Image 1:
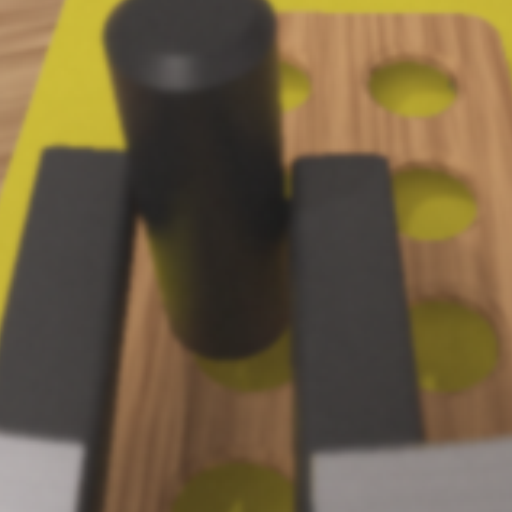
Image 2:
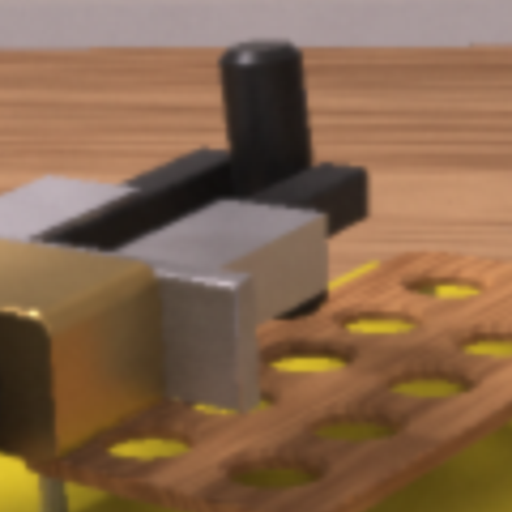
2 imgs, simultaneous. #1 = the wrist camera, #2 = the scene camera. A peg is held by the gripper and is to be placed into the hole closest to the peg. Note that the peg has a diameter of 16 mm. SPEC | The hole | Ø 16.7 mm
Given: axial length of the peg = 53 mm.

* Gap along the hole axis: 9.1 mm
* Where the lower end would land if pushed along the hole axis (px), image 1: (229, 347)
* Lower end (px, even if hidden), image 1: (230, 315)
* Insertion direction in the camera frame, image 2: [0.09, 0.97, 0.21]
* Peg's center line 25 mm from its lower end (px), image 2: (274, 187)
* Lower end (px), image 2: (288, 311)
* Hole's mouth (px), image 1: (251, 335)
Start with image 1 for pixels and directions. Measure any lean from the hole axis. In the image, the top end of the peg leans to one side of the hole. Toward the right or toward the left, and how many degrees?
Toward the left, 4°
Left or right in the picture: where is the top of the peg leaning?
Left
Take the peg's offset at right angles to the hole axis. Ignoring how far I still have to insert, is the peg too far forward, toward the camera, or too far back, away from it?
It's too far forward.
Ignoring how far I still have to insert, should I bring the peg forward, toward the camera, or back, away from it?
I should bring it back.
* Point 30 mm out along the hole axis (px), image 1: (257, 211)
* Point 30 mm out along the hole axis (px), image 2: (302, 207)
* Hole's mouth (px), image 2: (308, 354)
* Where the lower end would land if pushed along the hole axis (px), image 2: (290, 355)
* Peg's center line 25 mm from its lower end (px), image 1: (213, 202)
